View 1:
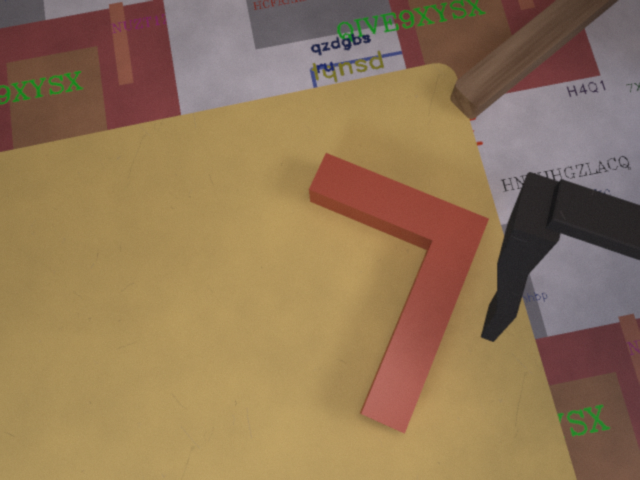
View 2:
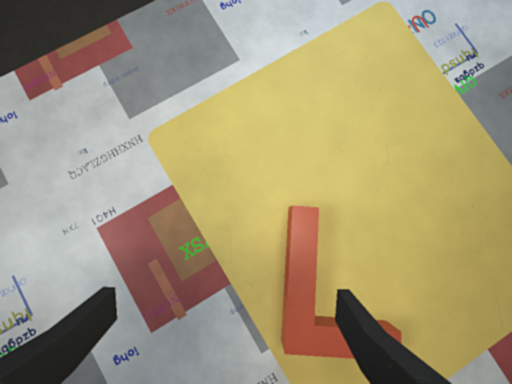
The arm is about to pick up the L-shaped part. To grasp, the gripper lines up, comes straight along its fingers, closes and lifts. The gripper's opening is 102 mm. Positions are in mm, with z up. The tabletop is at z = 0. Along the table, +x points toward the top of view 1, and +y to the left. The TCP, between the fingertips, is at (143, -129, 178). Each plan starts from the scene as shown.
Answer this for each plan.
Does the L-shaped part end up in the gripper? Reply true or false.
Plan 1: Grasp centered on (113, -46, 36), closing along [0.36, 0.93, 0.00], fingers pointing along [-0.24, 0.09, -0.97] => false
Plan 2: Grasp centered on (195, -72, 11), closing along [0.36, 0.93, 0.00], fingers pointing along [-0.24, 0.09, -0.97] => true
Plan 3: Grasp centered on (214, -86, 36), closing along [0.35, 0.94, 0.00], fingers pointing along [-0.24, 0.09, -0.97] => false
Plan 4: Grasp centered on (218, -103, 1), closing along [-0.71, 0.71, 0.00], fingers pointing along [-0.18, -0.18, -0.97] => false
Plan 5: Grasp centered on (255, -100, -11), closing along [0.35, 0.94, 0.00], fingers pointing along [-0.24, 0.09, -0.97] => false
